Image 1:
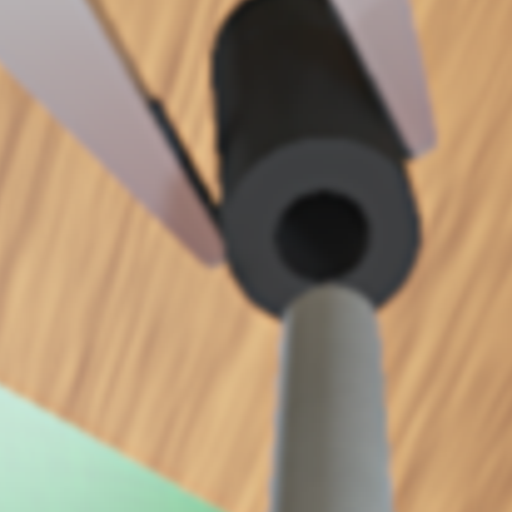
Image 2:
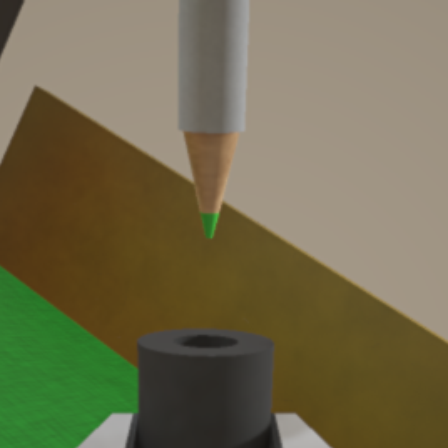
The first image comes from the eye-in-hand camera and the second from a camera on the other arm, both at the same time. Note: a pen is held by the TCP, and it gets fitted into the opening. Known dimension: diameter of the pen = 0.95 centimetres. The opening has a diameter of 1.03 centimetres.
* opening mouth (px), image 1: [322, 236]
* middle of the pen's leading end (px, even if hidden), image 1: [330, 293]
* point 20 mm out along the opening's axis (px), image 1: [335, 310]
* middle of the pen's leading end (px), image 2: [209, 237]
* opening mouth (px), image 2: [205, 341]
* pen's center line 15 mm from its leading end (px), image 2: [211, 133]
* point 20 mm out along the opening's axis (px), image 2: [208, 210]
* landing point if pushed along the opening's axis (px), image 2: [206, 341]
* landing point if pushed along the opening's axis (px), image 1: [320, 235]

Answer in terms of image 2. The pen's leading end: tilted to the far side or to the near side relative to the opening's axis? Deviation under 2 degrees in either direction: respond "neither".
far side

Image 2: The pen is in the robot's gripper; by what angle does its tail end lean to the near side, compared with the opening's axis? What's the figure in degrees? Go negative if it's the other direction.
9

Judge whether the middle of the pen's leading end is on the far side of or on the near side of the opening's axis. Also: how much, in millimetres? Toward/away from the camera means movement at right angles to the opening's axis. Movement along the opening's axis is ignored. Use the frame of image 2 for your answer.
0 mm

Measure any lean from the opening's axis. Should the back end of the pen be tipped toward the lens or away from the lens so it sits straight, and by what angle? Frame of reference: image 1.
Away from the lens, 8°

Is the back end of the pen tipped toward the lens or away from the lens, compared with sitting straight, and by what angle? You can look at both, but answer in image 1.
Toward the lens, 8°
